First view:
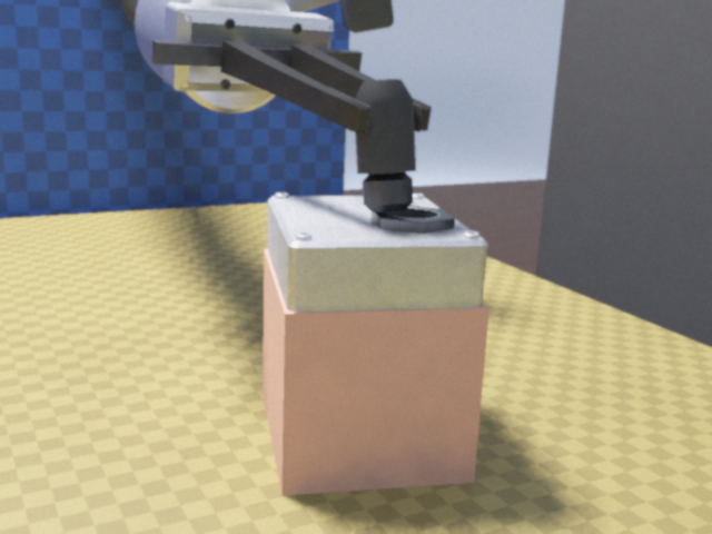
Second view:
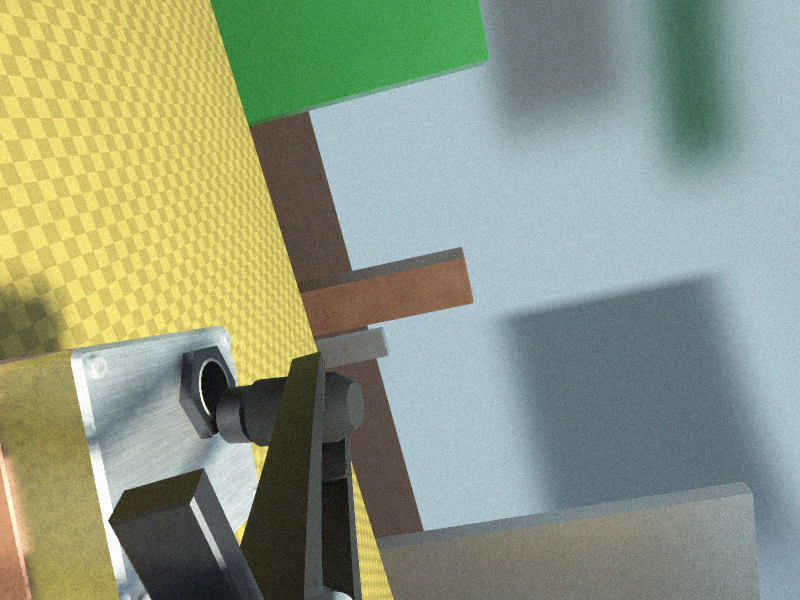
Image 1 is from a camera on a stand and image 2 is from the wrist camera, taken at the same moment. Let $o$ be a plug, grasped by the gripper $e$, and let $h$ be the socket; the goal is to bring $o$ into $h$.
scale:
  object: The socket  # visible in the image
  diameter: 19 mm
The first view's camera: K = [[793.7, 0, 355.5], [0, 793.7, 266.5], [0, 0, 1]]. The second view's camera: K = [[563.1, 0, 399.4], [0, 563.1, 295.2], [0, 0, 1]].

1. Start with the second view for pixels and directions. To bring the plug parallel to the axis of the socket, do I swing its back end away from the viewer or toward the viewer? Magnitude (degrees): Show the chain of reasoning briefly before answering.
Tip at (225,415)
30 mm back along its center line: (306,408)
If it were straight, that would be at (310,399)
The difference has a component of 4.3 px toward the viewer
At about 1.01 px/mm, that's 4.3 / 1.01 = 4.3 mm
Its back end leans asin(4.3 / 30) = 8° that way, so its tip points away from the viewer
=> Away, 8°
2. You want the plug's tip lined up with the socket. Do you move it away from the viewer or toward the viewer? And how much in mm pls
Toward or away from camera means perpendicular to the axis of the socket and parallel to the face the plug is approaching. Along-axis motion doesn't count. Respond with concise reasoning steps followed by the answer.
The second view: tip at (225,415), socket at (215,389)
The first view: tip at (388,210), socket at (412,213)
Let g be the gap along the axis, d the offset away from the second view's camera, and s the offset downward in the second view
s ≈ 9.2 mm
In the second view it looks 1.8 mm out along the axis: 0.89 g + 0.45 d - 0.01 s = 1.8
In the first view it looks 0.5 mm out along the axis: 0.98 g - 0.2 d - 0.03 s = 0.5
Solving: g = 1.2 mm, d = 1.9 mm
=> Toward, 1.9 mm
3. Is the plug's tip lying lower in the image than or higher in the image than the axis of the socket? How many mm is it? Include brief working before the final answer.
Tip at (225,415), socket at (215,389)
Gap along the axis ≈ 1.2 mm
Pushed straight in, it lands at (222,416)
Its miss has a component of 27.8 px toward the bottom of the picture
Scale that way ≈ 3.02 px/mm
Offset = 27.8 / 3.02 = 9.2 mm
=> Lower, 9.2 mm
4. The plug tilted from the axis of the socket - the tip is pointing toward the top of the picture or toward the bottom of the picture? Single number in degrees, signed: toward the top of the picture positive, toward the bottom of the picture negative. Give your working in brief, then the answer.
Tip at (225,415)
30 mm back along its center line: (306,408)
If it were straight, that would be at (310,399)
The difference has a component of 8.1 px toward the bottom of the picture
At about 3.13 px/mm, that's 8.1 / 3.13 = 2.6 mm
Its back end leans asin(2.6 / 30) = 5° that way, so its tip points toward the top of the picture
=> 5
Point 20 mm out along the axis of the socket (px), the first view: (415,159)
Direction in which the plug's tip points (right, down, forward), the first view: [0.06, 0.99, 0.14]
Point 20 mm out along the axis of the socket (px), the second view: (271,378)
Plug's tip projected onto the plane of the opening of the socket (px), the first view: (388,213)
